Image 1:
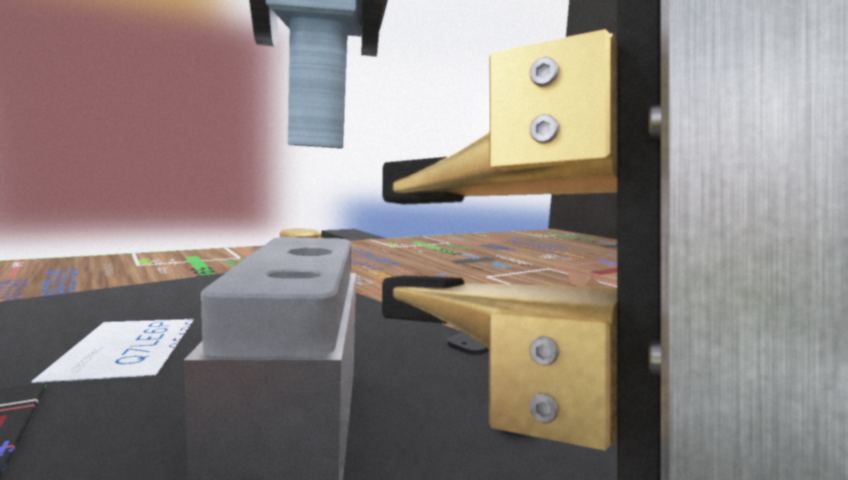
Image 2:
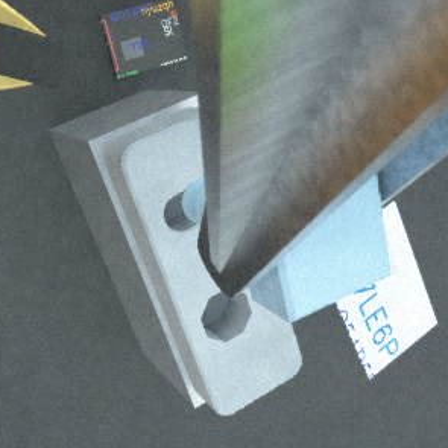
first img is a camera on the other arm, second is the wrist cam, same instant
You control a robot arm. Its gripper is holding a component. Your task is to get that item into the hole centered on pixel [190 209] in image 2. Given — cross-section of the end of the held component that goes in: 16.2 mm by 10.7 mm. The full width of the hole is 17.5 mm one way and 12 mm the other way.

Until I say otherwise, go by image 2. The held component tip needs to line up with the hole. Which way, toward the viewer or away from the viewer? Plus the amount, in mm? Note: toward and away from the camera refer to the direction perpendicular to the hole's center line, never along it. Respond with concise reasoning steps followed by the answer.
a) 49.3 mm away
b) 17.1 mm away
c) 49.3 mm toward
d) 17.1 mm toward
Image 2: tip at [211, 196], hole at [190, 209]
Image 1: tip at [315, 147], hole at [294, 273]
Let g be the gap along the axis, d the offset away from image 2's camera, and s the offset downward in image 2
s ≈ -5.4 mm
In image 2 it looks 3.6 mm out along the axis: 0.45 g + 0.89 d + 0.03 s = 3.6
In image 1 it looks 36.9 mm out along the axis: 0.97 g + 0.19 d + 0.14 s = 36.9
Solving: g = 42.2 mm, d = -17.1 mm
Final answer: b

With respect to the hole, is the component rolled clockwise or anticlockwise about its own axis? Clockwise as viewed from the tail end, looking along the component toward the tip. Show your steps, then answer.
Across its tip, its midline runs from [206, 175] to [216, 217]
Matched to the hole, that would run from [204, 176] to [218, 216]
So it's rolled about 4° clockwise
Final answer: Clockwise

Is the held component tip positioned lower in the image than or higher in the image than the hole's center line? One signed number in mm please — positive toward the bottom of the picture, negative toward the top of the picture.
-5.4

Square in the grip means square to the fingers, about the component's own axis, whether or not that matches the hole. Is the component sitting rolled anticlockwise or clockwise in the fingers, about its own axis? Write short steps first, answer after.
Across its tip, its midline runs from [206, 175] to [216, 217]
Square in the fingers, that would run from [203, 176] to [219, 216]
So it's rolled about 7° clockwise
Final answer: Clockwise
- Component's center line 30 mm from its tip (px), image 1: [318, 38]
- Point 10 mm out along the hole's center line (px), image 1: [294, 244]
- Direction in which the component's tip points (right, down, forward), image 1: [-0.06, 0.98, 0.16]
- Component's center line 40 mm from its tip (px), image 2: [304, 231]
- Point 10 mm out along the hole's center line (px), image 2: [203, 215]
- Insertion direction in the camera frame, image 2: [-0.43, -0.25, 0.87]
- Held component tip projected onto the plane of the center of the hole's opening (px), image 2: [149, 174]
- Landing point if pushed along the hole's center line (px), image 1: [314, 286]

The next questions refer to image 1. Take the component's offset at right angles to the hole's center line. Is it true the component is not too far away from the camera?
Yes

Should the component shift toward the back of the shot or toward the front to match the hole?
Toward the back
